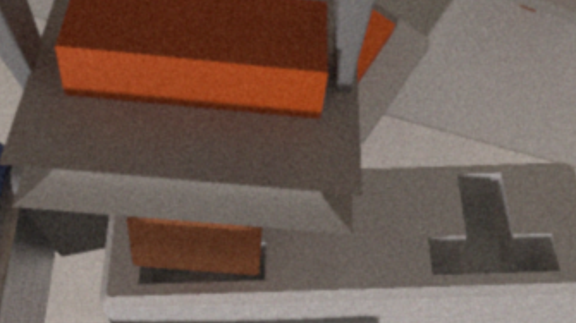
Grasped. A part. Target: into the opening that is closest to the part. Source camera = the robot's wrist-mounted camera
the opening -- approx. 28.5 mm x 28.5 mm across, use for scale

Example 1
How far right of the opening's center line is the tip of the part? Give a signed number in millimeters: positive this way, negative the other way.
-0.4
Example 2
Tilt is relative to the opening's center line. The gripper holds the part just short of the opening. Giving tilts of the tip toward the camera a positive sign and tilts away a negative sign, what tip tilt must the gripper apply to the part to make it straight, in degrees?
-3.4°
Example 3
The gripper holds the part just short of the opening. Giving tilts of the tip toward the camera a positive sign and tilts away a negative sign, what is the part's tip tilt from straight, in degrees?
+3.4°
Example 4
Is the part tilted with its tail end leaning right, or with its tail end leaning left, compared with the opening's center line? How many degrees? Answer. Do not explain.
right, 8.1°
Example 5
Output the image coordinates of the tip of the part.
(201, 226)
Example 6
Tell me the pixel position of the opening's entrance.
(204, 230)
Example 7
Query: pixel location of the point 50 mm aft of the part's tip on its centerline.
(199, 31)
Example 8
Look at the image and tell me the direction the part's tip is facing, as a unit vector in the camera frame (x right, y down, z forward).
[-0.11, 0.54, 0.83]
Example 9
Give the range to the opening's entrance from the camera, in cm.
17.6 cm
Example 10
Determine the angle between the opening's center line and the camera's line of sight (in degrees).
37.0°
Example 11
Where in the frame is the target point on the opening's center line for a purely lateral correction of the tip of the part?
(202, 222)
